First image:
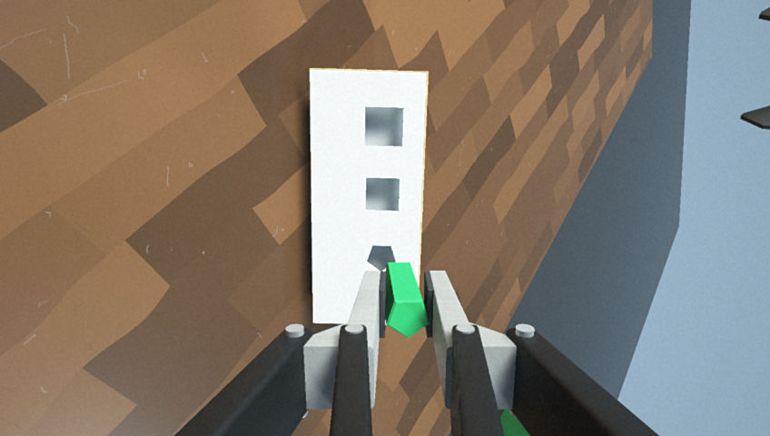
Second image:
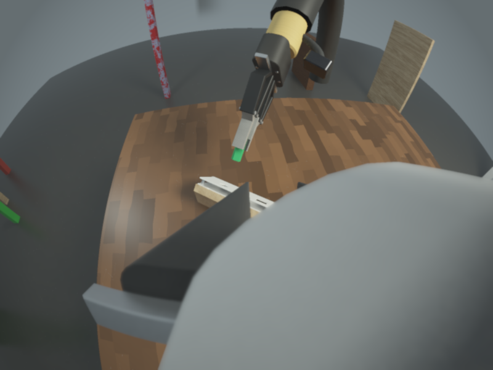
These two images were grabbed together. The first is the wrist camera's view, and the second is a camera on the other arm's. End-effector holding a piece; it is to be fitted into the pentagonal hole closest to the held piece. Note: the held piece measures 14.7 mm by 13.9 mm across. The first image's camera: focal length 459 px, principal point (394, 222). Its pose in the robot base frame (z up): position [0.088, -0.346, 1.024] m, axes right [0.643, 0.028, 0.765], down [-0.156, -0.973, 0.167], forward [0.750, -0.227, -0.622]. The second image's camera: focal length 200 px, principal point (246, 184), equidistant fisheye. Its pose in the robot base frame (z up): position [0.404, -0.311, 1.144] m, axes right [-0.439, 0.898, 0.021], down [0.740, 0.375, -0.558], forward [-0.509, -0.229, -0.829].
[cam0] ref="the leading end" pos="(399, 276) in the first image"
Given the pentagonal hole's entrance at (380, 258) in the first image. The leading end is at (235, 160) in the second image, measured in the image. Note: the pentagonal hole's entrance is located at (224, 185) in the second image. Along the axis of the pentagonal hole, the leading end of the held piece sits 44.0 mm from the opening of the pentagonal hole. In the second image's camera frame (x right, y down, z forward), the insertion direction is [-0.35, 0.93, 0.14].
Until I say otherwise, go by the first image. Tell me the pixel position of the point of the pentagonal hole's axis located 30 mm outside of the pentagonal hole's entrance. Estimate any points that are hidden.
(379, 278)

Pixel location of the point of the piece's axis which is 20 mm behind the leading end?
(403, 294)

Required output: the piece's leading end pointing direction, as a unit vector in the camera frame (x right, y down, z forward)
[-0.07, -0.24, 0.97]

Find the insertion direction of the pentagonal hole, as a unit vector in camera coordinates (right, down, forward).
[0.00, -0.23, 0.97]

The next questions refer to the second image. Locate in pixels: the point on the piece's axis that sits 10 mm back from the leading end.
(237, 154)

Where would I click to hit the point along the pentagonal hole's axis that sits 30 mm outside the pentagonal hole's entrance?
(230, 167)

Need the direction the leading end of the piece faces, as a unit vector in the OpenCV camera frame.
[-0.32, 0.92, 0.21]

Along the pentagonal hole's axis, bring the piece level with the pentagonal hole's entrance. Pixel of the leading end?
(225, 187)

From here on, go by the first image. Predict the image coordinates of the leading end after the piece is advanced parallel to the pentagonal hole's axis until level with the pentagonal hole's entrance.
(398, 246)

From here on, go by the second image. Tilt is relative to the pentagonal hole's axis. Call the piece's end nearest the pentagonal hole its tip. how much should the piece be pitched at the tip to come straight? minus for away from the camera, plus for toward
+4°

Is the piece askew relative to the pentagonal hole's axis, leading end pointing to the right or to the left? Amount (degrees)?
2° right

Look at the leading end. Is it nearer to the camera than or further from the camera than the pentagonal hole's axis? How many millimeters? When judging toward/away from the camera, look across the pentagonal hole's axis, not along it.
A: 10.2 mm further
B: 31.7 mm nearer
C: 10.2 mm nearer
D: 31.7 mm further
C

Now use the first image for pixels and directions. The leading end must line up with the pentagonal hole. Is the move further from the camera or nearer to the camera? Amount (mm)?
6.6 mm further

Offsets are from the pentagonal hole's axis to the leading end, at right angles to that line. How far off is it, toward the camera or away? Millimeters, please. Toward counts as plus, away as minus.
+6.6 mm

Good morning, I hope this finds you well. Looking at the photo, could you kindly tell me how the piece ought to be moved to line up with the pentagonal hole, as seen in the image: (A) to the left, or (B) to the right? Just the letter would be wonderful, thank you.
A
